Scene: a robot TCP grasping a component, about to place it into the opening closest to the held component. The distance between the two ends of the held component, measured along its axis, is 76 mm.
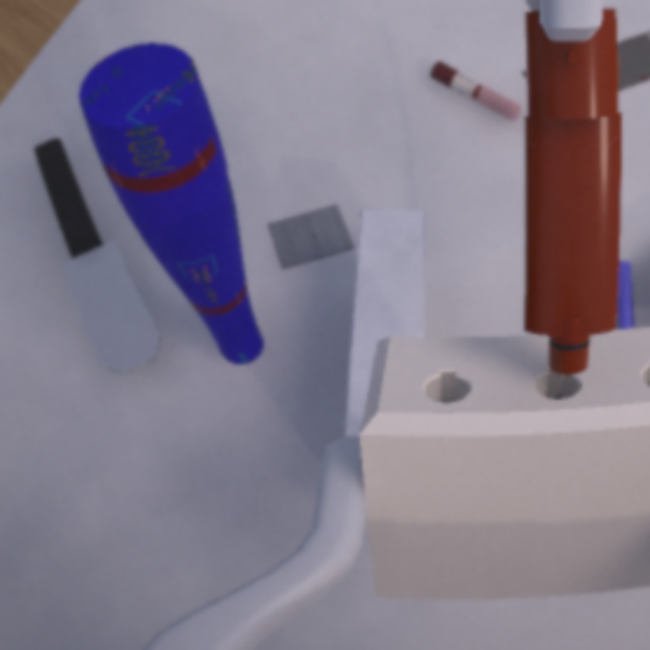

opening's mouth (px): [557, 384]
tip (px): [568, 366]
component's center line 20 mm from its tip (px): [572, 237]
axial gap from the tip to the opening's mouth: 0.3 cm
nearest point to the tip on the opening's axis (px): [559, 366]
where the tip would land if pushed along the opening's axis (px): [566, 383]
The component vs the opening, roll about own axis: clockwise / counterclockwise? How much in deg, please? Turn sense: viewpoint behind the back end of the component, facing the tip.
6° clockwise
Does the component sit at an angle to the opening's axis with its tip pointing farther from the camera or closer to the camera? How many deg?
10° closer
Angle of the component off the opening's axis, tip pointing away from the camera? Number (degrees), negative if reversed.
-10
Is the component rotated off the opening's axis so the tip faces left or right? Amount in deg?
2° right
